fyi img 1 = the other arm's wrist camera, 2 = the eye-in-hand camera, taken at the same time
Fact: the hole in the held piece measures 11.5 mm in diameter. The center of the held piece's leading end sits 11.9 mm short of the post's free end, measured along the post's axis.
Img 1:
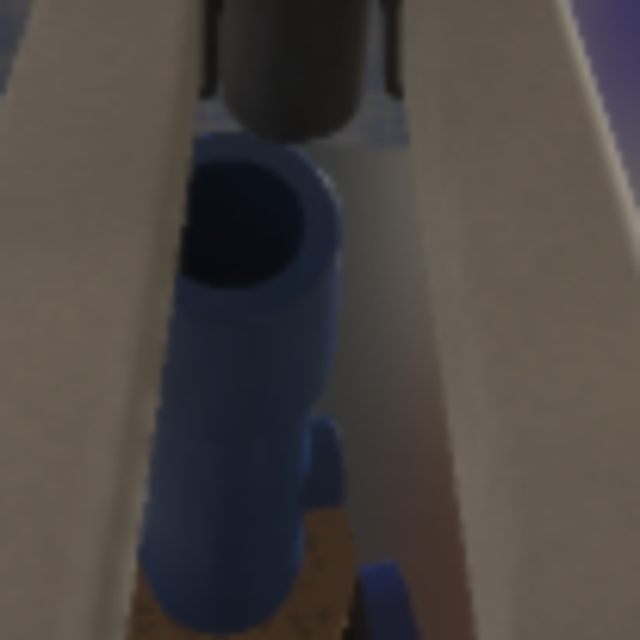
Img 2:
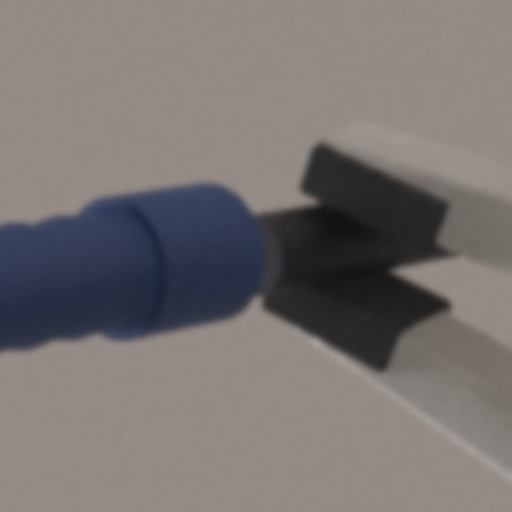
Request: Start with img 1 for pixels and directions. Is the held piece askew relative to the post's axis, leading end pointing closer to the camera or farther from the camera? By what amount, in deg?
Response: 0°
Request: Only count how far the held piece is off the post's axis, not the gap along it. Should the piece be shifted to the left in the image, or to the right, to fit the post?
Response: It should be shifted to the right.
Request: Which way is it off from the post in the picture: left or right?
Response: Left
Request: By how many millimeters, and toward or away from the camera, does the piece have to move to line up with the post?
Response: 3.5 mm away from the camera.
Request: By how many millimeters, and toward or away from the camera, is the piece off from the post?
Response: 3.5 mm toward the camera.
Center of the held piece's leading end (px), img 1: (229, 222)
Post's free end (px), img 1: (291, 83)
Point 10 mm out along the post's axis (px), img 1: (287, 169)
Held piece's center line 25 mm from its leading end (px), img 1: (225, 408)
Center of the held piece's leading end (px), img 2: (211, 252)
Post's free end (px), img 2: (249, 256)
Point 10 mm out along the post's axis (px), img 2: (192, 267)
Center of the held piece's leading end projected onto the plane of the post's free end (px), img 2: (279, 239)
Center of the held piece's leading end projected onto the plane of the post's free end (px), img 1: (232, 121)
